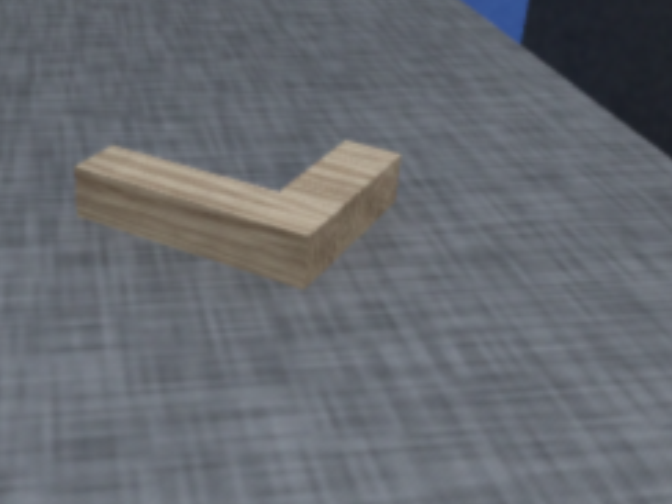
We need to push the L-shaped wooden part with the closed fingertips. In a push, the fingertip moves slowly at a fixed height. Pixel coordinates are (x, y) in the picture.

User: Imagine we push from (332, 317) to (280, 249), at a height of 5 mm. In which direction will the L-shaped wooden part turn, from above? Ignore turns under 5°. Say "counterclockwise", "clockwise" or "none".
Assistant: none
